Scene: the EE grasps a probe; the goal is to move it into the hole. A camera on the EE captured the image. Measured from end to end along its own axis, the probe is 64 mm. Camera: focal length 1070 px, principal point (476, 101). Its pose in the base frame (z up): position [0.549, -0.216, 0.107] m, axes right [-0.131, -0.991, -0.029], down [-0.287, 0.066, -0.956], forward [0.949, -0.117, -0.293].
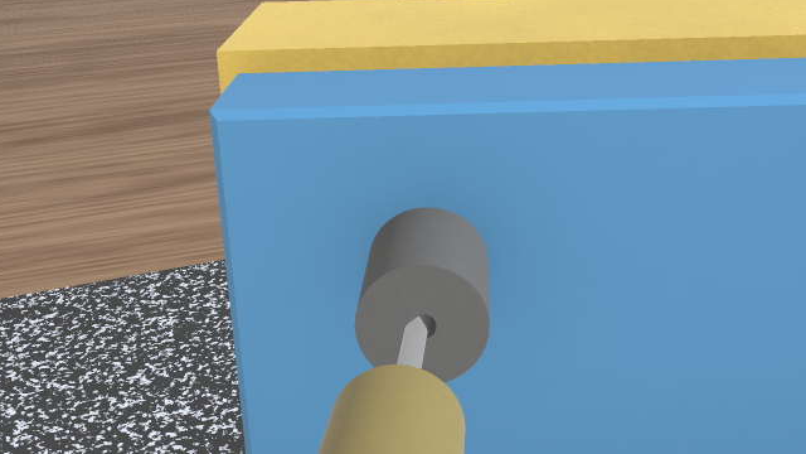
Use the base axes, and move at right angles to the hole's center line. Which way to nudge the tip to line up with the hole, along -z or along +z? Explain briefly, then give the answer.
Move right ≈ 0.4 mm, along [-0.13, -0.98, -0.13]
Move farther from the camera ≈ 2.6 mm, along [0.02, 0.13, -0.99]
z: 0.4 × -0.13 + 2.6 × -0.99 = -2.6 mm
=> -z
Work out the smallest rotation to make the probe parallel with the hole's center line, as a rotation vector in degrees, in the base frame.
[-1, -6, 1]
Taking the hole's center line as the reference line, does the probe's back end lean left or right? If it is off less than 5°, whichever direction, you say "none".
none
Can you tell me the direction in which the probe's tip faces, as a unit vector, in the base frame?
[0.98, -0.15, -0.10]
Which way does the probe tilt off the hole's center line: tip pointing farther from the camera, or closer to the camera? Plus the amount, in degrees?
farther, 6°
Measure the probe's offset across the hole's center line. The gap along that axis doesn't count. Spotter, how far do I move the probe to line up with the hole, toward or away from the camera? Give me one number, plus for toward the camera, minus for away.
-2.6 mm
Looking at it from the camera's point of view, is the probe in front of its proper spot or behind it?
front
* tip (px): (418, 318)
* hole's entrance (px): (422, 326)
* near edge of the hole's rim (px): (423, 313)
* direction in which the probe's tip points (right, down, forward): [0.02, -0.20, 0.98]
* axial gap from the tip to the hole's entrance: 3.2 mm
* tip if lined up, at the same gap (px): (420, 342)
